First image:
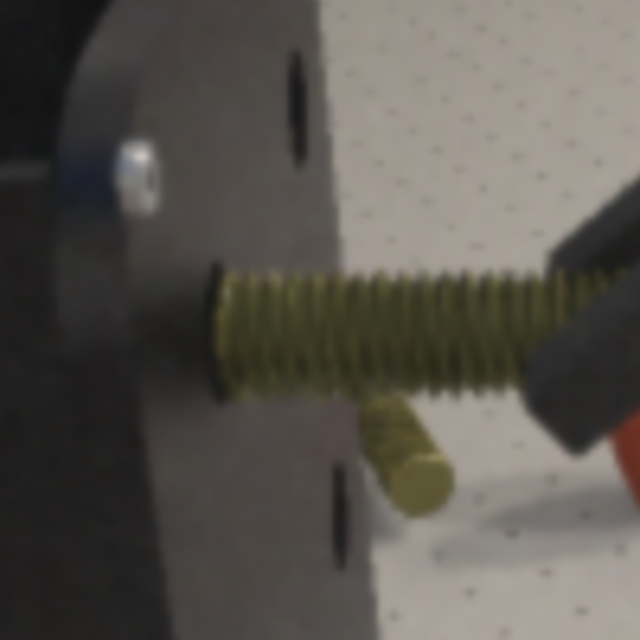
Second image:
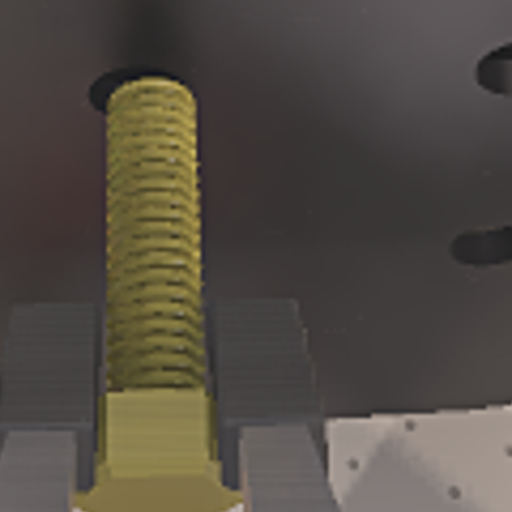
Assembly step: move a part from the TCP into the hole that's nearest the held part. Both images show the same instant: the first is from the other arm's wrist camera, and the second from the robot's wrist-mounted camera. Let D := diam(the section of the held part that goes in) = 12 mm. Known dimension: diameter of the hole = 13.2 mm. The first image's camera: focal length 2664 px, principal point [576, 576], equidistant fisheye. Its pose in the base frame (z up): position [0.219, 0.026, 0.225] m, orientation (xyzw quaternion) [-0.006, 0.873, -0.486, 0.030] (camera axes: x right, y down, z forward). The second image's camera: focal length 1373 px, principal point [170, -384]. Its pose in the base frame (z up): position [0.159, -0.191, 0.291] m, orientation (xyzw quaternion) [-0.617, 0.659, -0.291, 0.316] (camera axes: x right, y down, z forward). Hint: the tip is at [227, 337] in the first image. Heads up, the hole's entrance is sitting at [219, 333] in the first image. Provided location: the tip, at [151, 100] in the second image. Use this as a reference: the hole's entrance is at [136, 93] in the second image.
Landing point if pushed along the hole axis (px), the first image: [224, 337]
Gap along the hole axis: 0.3 mm
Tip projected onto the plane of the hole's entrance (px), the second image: [151, 98]
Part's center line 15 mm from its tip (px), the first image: [394, 335]

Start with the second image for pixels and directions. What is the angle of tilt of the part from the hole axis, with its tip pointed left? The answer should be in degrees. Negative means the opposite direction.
-1

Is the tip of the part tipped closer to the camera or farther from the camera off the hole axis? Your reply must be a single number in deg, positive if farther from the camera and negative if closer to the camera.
-1

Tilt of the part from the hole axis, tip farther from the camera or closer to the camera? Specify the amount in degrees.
1 degree closer
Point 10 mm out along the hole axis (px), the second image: [137, 162]
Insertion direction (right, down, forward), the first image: [-1.00, 0.02, 0.06]
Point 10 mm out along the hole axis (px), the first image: [331, 329]
